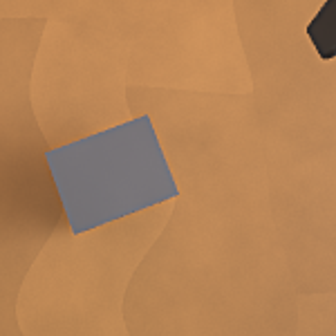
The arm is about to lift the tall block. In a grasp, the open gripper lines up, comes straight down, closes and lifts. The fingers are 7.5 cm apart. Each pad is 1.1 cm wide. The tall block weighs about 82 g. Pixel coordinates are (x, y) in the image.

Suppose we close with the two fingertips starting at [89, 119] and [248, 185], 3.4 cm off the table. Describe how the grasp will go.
A finger catches its edge, and pushes it aside.
